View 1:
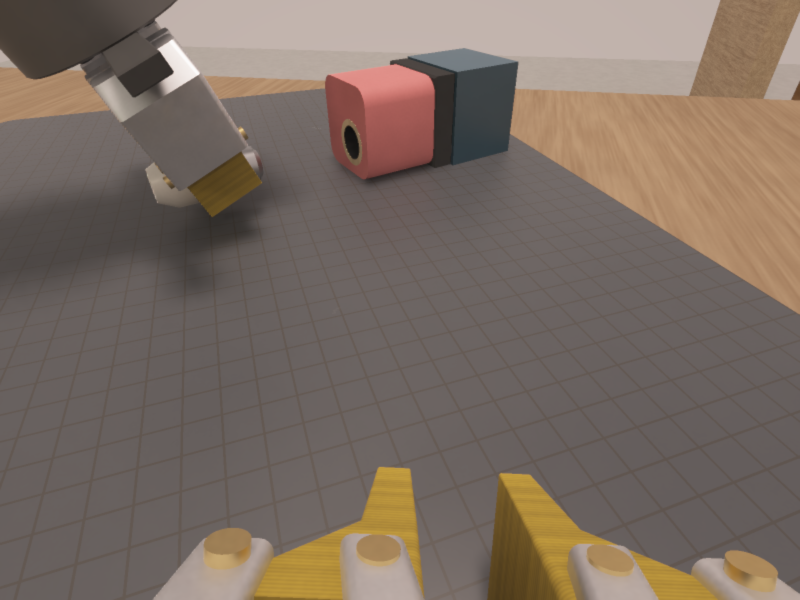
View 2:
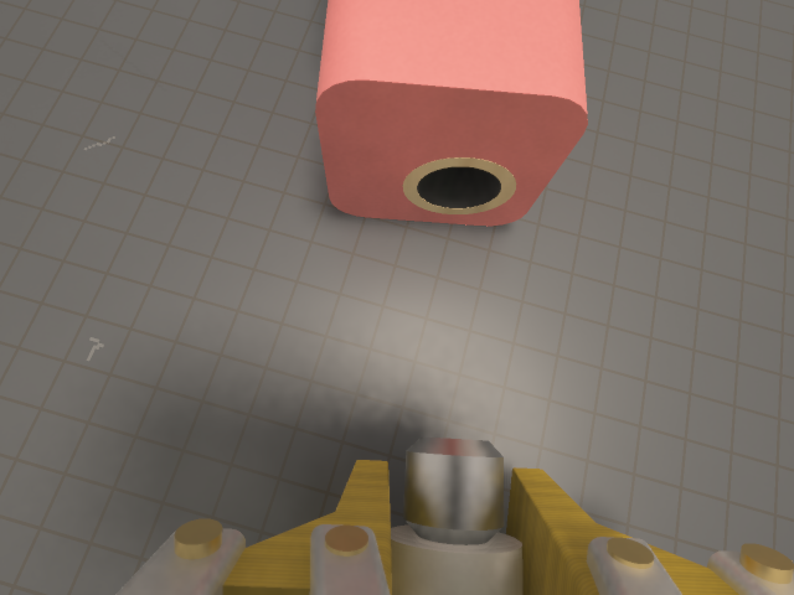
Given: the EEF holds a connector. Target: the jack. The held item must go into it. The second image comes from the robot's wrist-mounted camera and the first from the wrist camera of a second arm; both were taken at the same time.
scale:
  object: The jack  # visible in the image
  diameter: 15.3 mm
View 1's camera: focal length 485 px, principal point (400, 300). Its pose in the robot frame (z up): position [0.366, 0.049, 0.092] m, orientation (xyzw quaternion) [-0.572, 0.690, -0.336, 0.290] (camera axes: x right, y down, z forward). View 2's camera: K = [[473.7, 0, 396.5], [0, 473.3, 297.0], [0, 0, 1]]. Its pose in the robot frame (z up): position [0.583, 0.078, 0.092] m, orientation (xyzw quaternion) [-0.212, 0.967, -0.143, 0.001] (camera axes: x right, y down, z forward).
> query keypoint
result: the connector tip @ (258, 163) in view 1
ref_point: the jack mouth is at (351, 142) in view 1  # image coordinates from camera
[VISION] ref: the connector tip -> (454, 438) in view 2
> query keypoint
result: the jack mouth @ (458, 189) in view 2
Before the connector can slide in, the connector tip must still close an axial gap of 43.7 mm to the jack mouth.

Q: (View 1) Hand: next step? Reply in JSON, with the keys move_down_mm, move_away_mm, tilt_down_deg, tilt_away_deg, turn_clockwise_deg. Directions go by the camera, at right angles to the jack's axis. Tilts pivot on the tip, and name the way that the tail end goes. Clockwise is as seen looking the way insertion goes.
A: {"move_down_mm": 0.0, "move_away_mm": 0.0, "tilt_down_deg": 0, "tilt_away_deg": 0, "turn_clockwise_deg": 0}
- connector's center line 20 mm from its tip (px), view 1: (210, 173)
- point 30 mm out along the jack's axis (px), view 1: (289, 156)
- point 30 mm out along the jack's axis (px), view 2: (456, 351)
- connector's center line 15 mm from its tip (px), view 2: (452, 544)
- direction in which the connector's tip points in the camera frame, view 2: [0.06, -0.96, 0.28]
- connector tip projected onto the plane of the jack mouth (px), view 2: (458, 189)
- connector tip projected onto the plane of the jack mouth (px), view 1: (351, 142)
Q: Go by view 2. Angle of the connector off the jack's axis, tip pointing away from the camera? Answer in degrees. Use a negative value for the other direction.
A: 0
